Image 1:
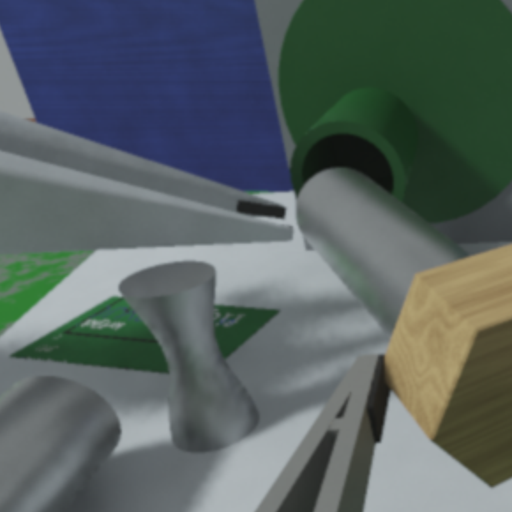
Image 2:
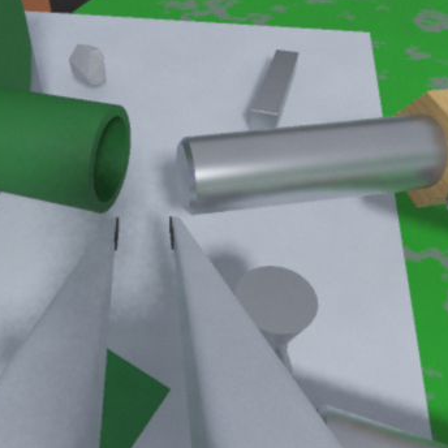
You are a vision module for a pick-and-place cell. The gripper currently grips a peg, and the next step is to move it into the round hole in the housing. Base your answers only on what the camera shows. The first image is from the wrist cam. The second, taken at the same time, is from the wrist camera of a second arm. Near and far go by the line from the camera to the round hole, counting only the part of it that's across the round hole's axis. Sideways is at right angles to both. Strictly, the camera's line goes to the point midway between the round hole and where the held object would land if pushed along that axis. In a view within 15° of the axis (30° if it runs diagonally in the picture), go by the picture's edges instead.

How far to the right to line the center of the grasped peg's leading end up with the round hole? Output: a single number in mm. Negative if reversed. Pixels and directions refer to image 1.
-2.2
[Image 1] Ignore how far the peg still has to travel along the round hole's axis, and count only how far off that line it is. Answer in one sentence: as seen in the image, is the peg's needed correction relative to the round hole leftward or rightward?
Its needed correction is leftward.
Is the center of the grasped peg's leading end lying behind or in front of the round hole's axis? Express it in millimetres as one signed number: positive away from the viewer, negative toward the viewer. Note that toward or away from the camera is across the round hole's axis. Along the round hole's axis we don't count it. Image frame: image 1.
+1.8
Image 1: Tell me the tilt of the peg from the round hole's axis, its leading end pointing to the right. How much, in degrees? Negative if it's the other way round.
-24
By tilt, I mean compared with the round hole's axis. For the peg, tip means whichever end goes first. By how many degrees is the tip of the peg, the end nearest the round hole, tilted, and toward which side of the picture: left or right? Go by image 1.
24° to the left
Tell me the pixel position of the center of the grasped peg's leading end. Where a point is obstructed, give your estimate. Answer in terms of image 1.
(338, 209)
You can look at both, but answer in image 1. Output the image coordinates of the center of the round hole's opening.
(348, 179)
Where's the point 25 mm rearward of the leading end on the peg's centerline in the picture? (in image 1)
(363, 233)
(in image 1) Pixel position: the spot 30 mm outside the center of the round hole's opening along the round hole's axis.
(334, 203)
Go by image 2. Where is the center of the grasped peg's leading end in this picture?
(182, 176)
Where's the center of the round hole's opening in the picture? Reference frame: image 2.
(111, 159)
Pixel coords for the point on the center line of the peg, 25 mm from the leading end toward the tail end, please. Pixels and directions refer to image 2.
(245, 170)
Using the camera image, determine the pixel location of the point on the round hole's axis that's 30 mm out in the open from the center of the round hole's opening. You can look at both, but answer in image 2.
(184, 173)
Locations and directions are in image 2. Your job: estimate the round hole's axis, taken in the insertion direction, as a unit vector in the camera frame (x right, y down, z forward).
[-0.95, -0.19, 0.26]
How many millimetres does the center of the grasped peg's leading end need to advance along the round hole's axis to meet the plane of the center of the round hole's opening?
29.1 mm
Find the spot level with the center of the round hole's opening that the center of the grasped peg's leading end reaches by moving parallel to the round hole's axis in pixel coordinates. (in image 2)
(113, 163)
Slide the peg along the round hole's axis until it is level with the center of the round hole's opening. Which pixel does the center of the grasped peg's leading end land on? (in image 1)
(351, 185)
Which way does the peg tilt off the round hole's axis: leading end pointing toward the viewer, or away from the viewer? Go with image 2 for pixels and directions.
Toward
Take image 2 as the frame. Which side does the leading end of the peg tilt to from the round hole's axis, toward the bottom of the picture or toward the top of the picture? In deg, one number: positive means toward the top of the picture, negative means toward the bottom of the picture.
-16
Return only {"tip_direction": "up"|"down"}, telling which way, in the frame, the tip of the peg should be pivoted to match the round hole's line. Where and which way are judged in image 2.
{"tip_direction": "up"}
